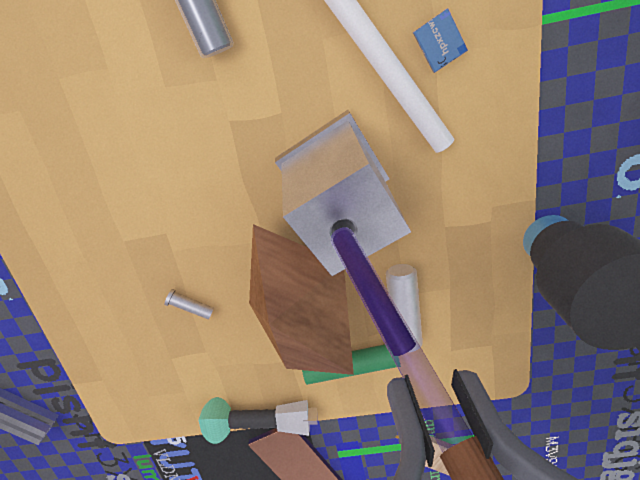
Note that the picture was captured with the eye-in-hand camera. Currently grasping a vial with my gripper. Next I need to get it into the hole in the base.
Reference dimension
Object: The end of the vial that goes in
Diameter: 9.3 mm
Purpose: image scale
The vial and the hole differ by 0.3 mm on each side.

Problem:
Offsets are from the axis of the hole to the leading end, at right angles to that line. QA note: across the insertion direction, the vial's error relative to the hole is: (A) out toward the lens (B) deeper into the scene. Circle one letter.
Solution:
A
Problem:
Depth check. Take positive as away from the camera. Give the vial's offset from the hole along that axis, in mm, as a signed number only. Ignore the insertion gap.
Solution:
-3.7
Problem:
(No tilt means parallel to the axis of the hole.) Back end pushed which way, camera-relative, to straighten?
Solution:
Toward the camera.
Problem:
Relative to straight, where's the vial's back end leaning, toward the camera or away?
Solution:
It's leaning away from the camera.
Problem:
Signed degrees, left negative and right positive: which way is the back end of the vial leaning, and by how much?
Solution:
+12°
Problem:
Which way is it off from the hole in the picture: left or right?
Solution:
Left
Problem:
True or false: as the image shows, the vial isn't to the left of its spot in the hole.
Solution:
False
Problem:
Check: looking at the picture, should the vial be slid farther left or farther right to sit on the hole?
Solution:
Farther right
